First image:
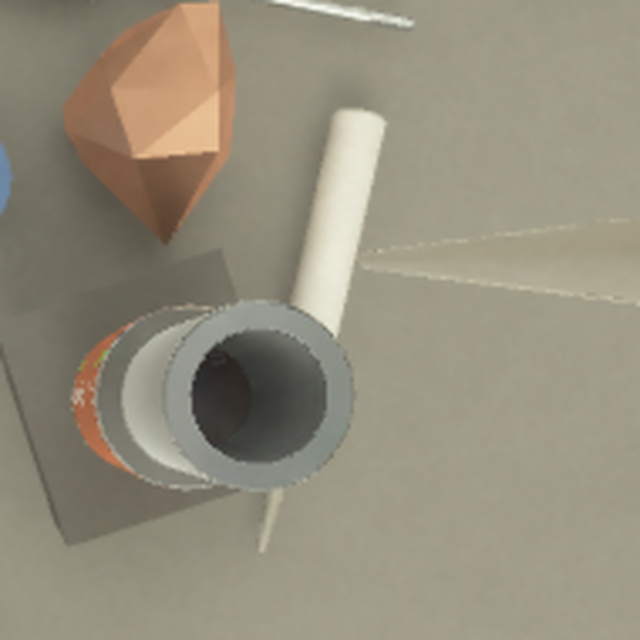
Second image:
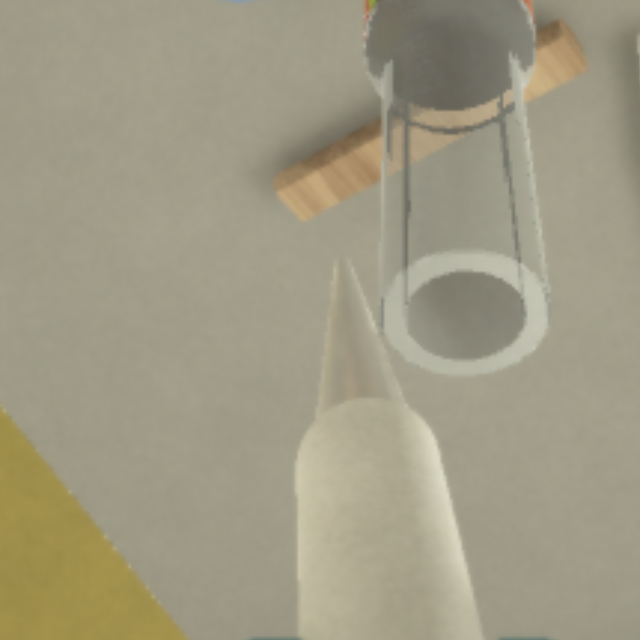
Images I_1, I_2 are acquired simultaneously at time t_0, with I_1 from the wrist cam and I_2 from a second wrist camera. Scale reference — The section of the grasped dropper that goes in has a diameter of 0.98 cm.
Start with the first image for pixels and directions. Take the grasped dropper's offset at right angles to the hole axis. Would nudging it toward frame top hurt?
Yes
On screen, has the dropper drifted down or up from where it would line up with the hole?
Up
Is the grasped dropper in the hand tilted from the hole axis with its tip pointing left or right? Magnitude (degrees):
left, 23°
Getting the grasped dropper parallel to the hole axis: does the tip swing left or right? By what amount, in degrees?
right, 23°
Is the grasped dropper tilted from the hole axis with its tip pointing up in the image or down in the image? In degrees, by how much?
up, 5°
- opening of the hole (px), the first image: [259, 396]
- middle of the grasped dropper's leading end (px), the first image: [365, 260]
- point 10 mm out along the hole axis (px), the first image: [274, 395]
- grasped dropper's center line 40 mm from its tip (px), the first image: [632, 259]
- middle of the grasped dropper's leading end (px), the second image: [342, 262]
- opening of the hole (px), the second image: [465, 316]
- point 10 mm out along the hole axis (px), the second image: [468, 373]
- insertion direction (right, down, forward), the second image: [0.00, -0.56, 0.83]
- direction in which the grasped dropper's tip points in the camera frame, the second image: [-0.08, -0.19, 0.98]
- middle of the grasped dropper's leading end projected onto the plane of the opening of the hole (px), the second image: [343, 249]
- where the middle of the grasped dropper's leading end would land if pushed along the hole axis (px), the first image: [360, 262]
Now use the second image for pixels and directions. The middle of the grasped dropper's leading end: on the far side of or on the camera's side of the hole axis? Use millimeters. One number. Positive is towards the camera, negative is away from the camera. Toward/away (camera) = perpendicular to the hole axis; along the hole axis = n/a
11.8
